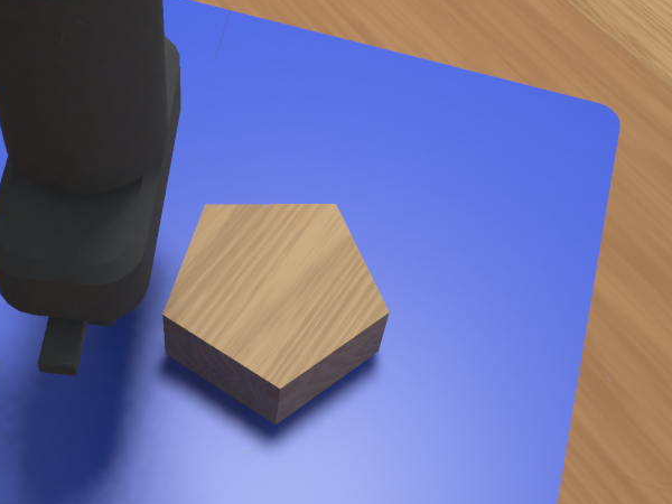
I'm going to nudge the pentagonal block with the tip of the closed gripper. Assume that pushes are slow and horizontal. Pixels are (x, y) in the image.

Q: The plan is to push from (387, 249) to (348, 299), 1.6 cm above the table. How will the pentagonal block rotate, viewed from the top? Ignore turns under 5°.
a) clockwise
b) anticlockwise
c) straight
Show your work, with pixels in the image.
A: In the image, it goes mostly down.
The center of mass is at (272, 302).
The push's line passes right of the center of mass.
Pushing down, right of the center of mass, turns it clockwise.
Answer: a
